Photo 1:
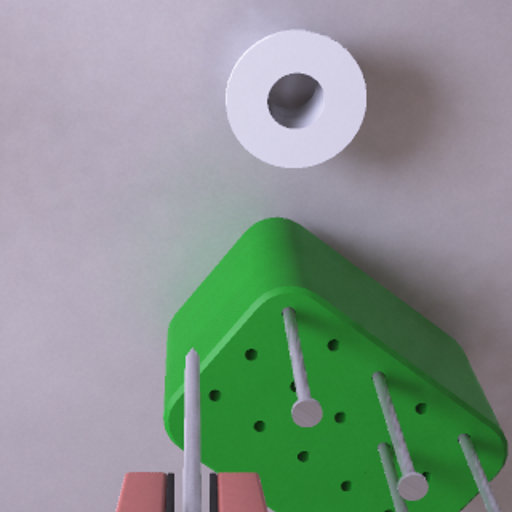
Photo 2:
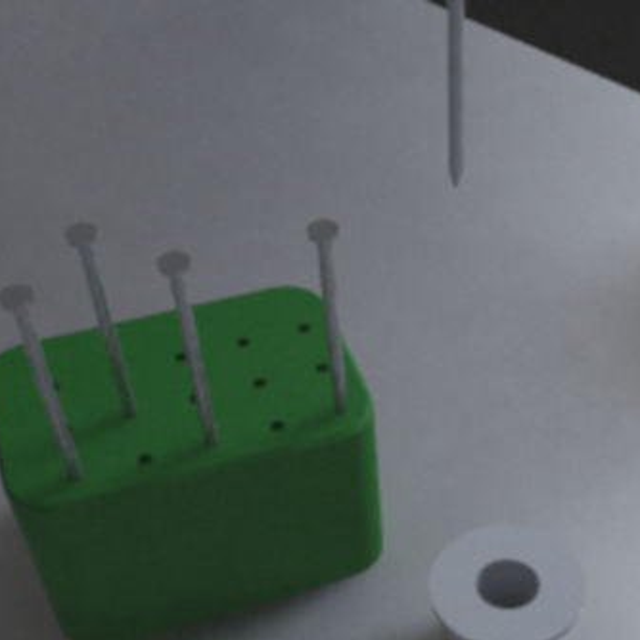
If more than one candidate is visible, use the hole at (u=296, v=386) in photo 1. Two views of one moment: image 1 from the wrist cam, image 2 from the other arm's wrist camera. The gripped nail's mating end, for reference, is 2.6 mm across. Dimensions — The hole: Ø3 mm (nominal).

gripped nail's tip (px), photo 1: (192, 348)
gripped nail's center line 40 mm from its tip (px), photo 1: (192, 474)
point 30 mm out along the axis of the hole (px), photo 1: (309, 459)
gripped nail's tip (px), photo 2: (455, 188)
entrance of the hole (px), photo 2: (259, 383)
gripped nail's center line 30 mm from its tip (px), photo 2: (455, 27)
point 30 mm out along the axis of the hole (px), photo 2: (240, 262)
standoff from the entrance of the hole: 44.4 mm
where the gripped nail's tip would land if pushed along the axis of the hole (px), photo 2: (456, 373)
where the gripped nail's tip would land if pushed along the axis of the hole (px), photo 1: (192, 254)
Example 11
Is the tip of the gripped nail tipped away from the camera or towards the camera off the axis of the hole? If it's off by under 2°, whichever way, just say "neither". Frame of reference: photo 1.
neither
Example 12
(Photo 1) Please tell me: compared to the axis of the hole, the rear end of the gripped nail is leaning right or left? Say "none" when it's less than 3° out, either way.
none
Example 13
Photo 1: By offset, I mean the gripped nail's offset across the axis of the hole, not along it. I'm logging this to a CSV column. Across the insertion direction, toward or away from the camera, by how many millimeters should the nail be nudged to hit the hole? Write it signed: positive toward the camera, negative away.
-34.4
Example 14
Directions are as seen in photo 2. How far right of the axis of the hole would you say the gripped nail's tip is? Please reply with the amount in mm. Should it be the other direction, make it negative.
39.6
